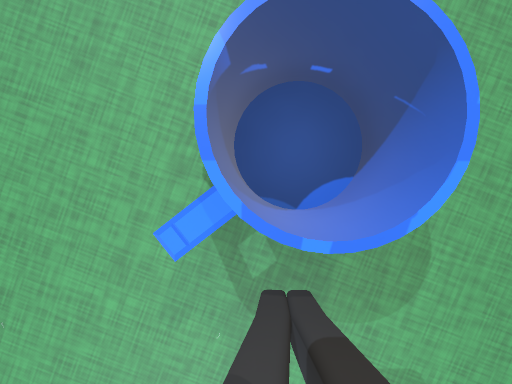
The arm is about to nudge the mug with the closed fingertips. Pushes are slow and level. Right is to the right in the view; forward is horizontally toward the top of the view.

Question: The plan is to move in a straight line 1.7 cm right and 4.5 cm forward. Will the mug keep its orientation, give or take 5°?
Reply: No

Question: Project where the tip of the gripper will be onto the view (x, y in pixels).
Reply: (330, 192)

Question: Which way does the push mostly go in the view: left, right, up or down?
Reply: up

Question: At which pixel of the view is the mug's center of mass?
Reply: (296, 146)

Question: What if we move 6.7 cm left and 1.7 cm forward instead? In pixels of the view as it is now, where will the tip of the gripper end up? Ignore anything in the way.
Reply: (117, 262)

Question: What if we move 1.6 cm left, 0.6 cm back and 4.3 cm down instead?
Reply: (249, 283)

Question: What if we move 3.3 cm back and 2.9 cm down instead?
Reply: (280, 345)

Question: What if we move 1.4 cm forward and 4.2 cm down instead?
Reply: (279, 246)
